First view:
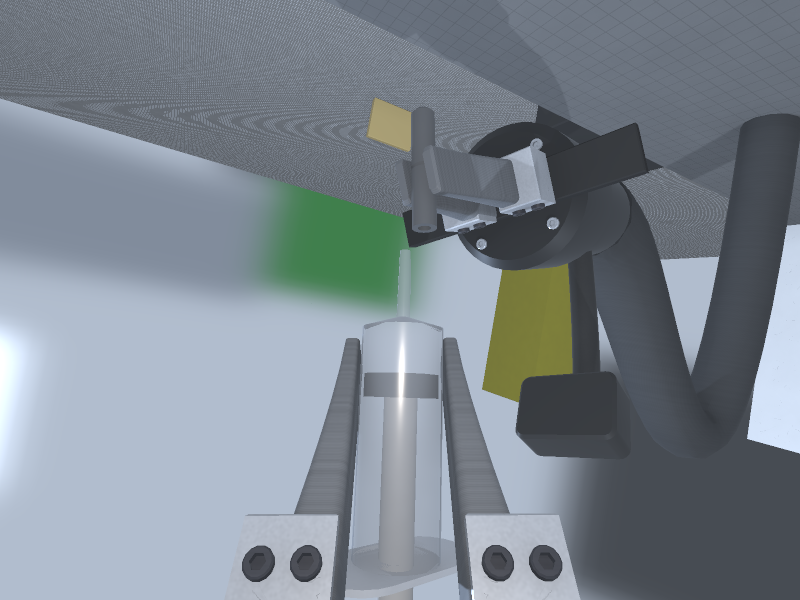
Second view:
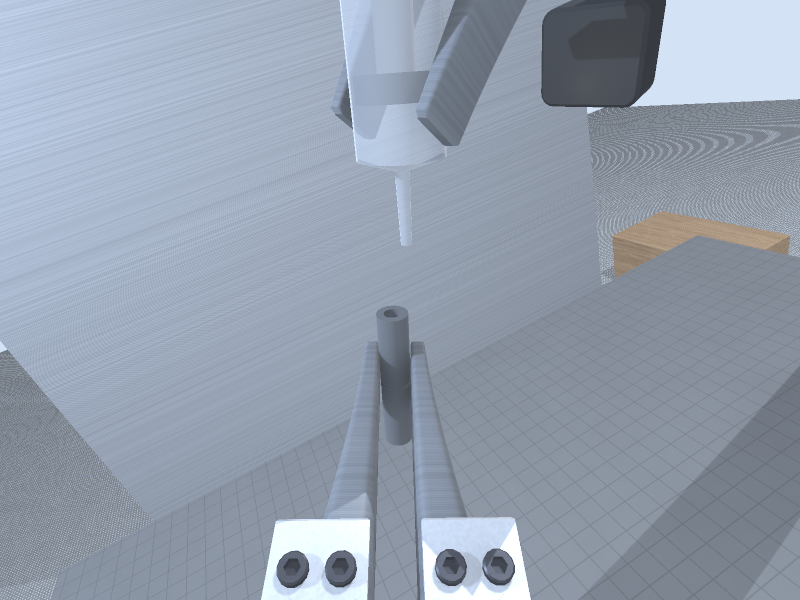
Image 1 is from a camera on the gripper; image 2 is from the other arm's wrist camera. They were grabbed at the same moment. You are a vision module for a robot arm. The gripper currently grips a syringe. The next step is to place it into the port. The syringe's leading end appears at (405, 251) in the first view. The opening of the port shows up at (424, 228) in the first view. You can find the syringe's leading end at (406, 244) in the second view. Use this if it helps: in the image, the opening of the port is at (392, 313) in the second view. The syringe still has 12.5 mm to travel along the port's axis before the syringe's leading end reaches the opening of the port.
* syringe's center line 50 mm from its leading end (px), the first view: (399, 434)
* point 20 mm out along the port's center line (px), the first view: (425, 288)
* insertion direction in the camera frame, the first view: [0.00, -0.98, 0.21]
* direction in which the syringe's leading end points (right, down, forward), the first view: [0.03, -0.98, 0.21]
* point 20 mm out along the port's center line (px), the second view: (388, 237)
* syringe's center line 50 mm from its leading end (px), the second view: (393, 24)
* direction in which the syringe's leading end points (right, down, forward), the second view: [0.06, 0.89, 0.44]
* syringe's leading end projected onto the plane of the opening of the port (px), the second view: (407, 286)
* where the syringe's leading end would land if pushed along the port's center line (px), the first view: (405, 210)

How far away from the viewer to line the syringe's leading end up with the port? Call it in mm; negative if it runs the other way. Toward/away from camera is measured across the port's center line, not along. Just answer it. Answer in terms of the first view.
14.6

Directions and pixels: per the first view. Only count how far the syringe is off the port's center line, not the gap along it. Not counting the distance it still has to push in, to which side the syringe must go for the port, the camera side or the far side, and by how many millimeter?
To the far side, 14.6 mm.

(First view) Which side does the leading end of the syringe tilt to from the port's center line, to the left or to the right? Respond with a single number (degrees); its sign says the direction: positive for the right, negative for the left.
2.0

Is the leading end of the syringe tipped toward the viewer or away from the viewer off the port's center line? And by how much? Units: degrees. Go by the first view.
away, 0.2°

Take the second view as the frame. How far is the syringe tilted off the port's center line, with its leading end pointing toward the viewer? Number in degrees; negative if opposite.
1.4
